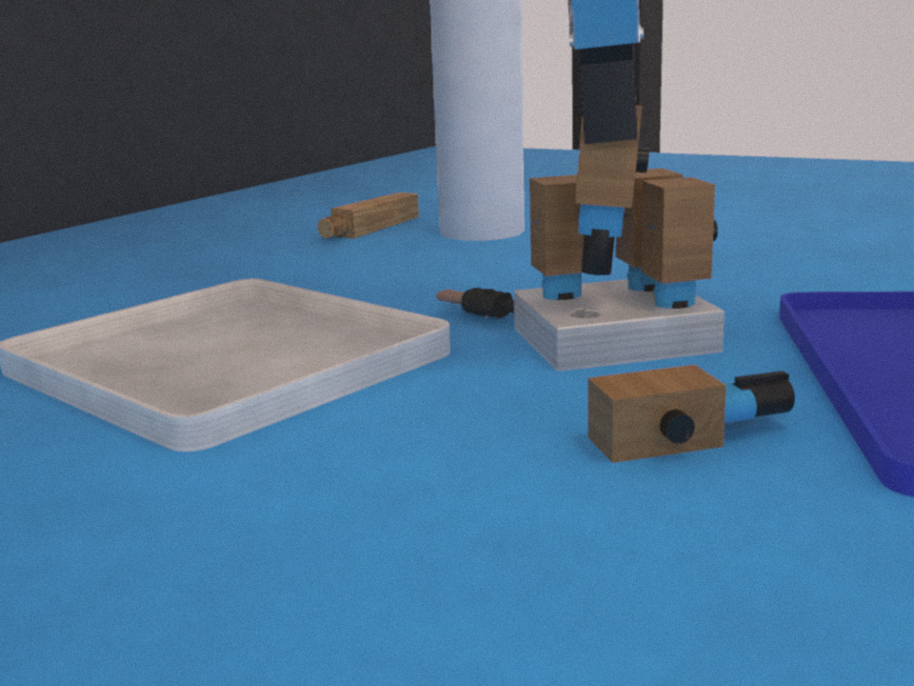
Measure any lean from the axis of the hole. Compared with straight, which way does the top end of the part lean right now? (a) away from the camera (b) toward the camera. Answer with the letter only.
a

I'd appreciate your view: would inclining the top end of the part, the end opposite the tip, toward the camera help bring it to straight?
Yes

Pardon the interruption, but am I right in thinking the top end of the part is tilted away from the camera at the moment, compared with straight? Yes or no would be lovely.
Yes

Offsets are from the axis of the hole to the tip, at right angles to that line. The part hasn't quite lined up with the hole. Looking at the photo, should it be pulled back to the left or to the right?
It should be pulled back to the left.

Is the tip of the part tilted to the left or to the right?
The tip is tilted to the left.

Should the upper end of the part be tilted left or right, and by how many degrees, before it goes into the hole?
Left, 5 degrees
